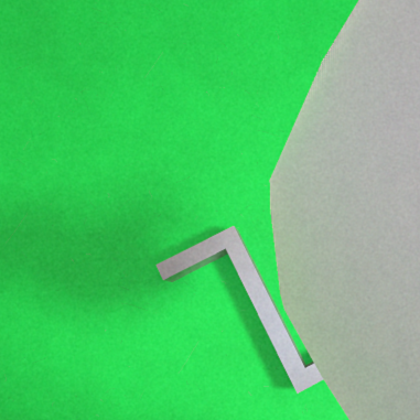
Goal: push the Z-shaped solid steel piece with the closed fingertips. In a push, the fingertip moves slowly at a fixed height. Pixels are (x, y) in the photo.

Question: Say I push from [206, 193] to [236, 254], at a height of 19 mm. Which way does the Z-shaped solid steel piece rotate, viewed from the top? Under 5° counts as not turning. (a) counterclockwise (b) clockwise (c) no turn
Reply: c
